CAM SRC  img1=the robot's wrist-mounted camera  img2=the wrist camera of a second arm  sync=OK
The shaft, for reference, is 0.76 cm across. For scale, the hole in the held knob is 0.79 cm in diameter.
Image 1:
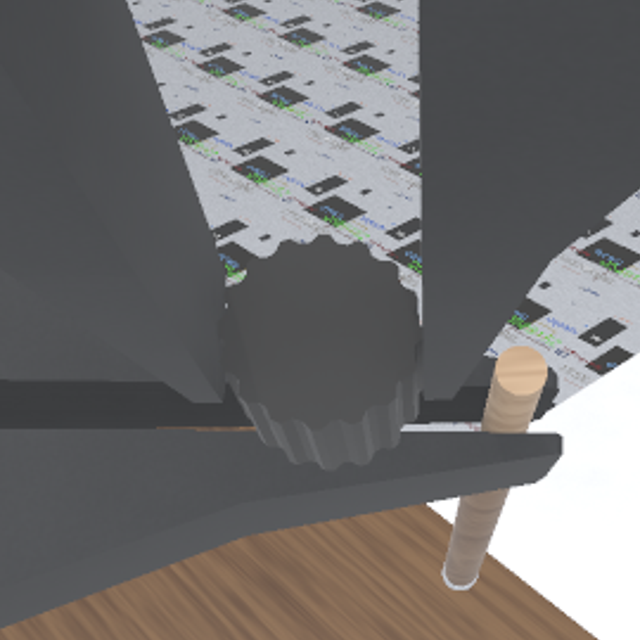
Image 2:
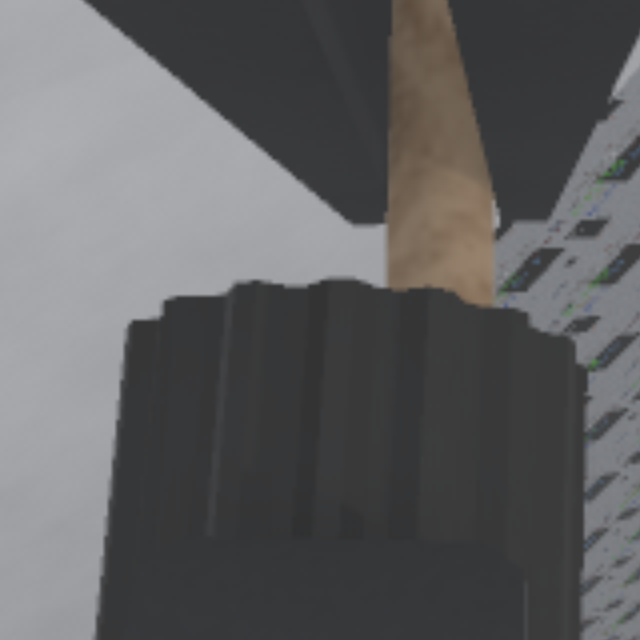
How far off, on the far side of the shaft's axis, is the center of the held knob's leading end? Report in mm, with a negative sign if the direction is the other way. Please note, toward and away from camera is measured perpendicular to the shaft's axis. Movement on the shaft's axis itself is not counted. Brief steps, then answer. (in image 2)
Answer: Image 2: leading end at [358, 362], shaft at [437, 444]
Image 1: leading end at [332, 381], shaft at [521, 370]
Let g be the gap along the axis, d the offset away from image 2's camera, and s the offset to the right in image 2
s ≈ -4.9 mm
In image 2 it looks -4.5 mm out along the axis: 0.96 g + 0.27 d = -4.5
In image 1 it looks -24.6 mm across the axis (right is positive): 0.97 d - 0.23 s = -24.6
Solving: g = 2.8 mm, d = -26.5 mm
Answer: -26.5

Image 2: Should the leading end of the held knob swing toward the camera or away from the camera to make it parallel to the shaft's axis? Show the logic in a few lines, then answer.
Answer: If it were straight, the held knob would be seen about 72° from end-on
It's seen about 71° from end-on
Its back end leans 72 - 71 = 1° toward the camera, so its leading end points away from the camera
Answer: toward
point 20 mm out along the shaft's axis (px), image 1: [537, 316]
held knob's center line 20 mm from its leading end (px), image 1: [320, 332]
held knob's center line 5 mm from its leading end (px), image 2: [352, 448]
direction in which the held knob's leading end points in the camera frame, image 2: [0.01, -0.94, 0.34]
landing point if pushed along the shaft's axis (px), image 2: [359, 317]
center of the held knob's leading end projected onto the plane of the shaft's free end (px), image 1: [333, 388]
